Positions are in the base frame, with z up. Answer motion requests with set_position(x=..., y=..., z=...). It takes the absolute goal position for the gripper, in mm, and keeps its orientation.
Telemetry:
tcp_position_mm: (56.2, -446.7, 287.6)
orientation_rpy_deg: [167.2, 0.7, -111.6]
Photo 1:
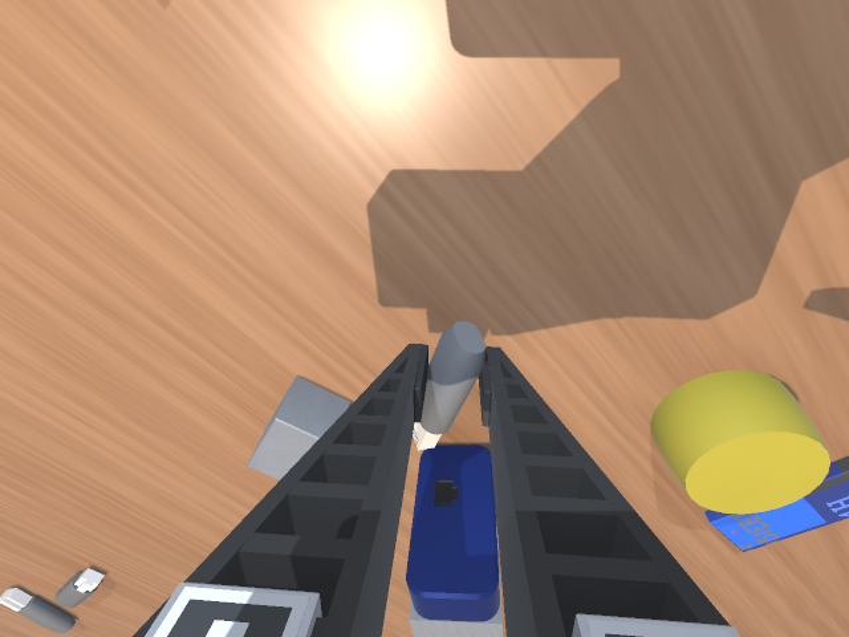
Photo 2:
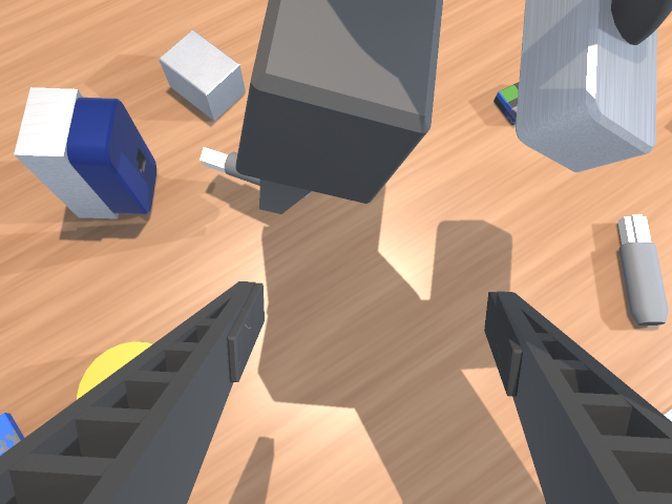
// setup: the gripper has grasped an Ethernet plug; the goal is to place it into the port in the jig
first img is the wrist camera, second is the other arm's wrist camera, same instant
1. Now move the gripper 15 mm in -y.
set_position(x=56.2, y=-461.7, z=287.6)
